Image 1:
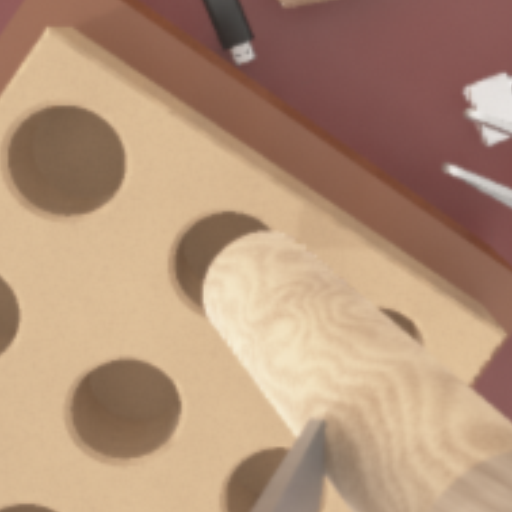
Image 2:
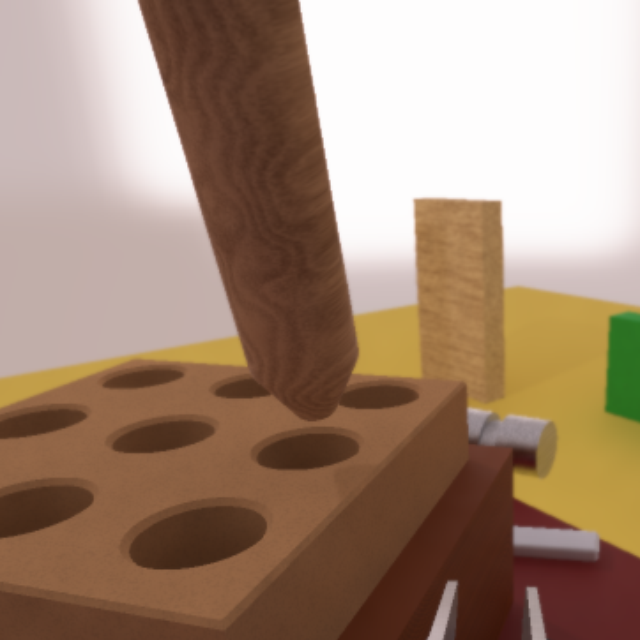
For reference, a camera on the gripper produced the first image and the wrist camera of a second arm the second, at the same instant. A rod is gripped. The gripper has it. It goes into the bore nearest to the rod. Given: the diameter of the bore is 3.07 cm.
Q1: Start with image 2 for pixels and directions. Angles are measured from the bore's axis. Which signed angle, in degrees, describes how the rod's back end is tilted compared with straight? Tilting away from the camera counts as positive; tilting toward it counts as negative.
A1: -19.0°
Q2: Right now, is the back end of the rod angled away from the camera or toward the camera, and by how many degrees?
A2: Toward the camera, 19.0 degrees
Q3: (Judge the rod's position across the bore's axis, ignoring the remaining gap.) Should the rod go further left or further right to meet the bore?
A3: left
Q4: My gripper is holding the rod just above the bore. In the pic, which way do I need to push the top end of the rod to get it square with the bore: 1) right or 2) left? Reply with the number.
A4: 1
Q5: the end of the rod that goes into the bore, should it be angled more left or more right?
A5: left
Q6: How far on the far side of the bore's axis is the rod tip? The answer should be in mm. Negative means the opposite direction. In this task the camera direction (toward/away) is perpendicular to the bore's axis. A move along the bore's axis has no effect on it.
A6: -3.0
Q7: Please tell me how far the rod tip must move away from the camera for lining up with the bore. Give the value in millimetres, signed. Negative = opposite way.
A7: 3.0
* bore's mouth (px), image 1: (229, 265)
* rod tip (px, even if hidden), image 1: (239, 264)
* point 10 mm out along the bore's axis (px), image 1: (228, 273)
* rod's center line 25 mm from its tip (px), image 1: (270, 297)
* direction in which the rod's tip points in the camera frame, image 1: [-0.49, -0.28, 0.83]
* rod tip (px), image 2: (316, 407)
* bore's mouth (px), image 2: (308, 446)
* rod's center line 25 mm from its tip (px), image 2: (299, 337)
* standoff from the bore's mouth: 13.4 mm
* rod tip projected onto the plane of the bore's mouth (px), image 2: (320, 449)
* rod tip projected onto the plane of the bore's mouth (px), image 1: (240, 253)
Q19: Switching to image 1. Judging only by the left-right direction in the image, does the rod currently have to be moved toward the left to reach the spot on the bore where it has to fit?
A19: Yes
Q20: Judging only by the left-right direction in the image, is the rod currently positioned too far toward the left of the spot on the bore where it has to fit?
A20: No
